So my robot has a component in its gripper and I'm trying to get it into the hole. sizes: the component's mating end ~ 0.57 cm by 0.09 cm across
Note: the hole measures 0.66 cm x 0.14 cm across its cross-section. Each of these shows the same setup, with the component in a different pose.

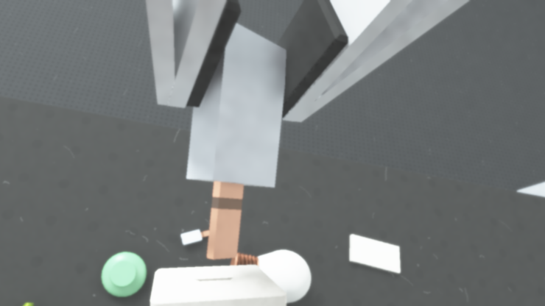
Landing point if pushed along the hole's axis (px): (223, 280)
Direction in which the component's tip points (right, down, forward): [-0.10, 1.00, 0.02]

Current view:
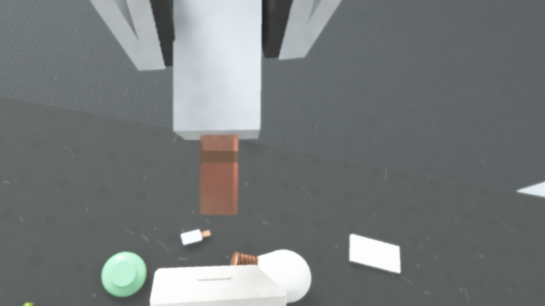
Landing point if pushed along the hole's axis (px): (217, 285)
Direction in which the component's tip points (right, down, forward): [-0.01, 1.00, 0.03]

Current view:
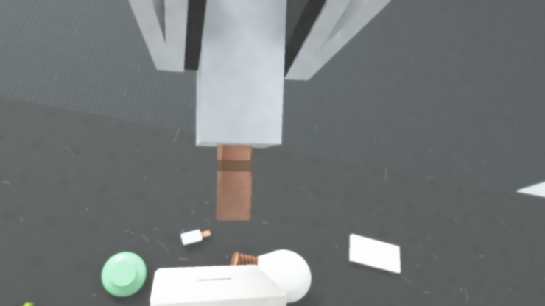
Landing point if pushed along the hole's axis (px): (233, 278)
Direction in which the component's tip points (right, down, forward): [-0.02, 1.00, 0.09]

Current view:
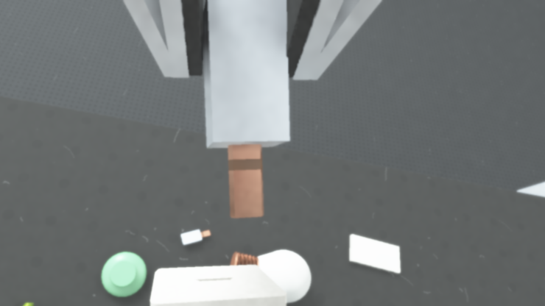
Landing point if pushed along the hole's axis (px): (247, 276)
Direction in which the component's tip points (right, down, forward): [0.04, 1.00, 0.05]

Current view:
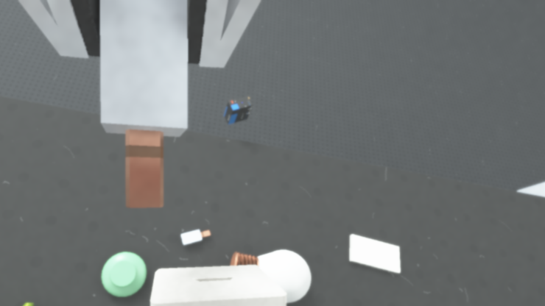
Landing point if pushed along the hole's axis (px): (145, 281)
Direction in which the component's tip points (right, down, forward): [-0.01, 1.00, 0.03]

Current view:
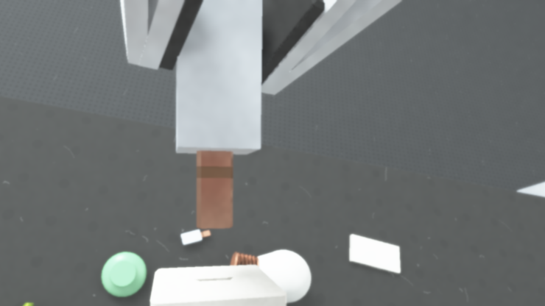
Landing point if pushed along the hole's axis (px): (214, 282)
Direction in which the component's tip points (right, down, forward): [-0.01, 1.00, 0.03]
